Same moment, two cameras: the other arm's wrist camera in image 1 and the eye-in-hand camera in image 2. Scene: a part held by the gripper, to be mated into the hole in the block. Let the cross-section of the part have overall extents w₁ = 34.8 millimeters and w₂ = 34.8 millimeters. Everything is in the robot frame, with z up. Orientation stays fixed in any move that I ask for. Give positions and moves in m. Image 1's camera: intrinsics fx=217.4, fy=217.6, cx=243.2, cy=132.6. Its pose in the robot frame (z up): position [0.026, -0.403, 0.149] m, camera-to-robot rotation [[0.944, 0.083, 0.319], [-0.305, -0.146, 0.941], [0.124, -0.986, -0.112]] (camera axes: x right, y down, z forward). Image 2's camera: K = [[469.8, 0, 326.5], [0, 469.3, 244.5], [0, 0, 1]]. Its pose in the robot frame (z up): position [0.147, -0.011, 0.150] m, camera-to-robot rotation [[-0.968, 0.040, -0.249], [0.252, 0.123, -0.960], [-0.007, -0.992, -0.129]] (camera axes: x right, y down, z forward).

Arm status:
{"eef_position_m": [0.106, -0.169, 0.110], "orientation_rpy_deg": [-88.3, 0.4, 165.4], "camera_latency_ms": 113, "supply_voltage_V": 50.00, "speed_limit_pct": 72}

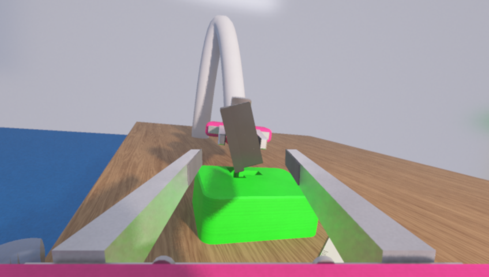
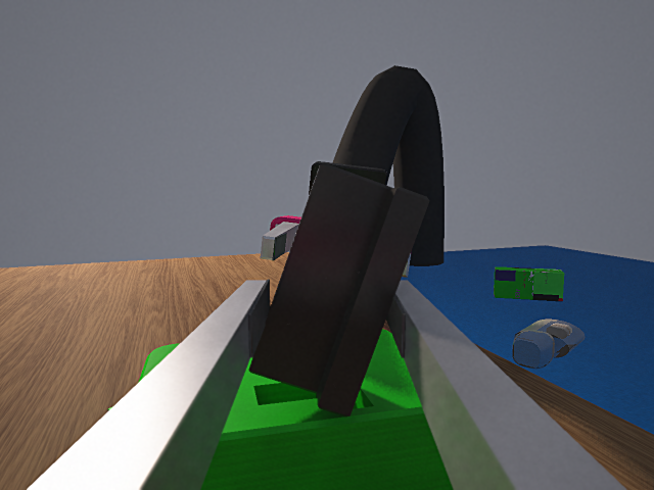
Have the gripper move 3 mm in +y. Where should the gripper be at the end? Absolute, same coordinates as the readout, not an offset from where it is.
[0.106, -0.166, 0.110]
